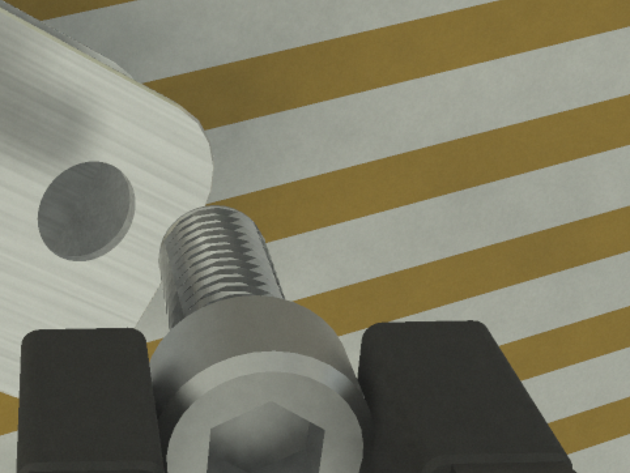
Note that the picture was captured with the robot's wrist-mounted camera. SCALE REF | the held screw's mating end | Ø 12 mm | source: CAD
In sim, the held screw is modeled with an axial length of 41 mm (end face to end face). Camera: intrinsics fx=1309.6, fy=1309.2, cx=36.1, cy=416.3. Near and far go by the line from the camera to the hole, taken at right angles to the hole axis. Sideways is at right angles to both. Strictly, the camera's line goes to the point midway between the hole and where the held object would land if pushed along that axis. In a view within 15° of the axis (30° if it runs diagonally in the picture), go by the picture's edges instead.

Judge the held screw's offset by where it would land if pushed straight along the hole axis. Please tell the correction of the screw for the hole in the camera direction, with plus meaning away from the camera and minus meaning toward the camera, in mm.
-2.3 mm
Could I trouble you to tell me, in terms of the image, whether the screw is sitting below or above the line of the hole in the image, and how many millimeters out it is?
Above, 5.9 mm
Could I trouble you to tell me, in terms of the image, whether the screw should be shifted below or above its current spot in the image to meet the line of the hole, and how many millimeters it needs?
Below, 5.9 mm
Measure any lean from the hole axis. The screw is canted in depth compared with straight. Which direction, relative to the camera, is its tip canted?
Away from the camera
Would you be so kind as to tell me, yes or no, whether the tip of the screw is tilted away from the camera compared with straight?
Yes
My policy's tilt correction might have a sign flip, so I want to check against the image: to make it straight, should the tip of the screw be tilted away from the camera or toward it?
The tip should be tilted toward the camera.
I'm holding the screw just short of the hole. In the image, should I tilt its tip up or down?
Down
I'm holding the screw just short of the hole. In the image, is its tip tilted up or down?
Up
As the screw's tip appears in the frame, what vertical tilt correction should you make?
Tip tilted down
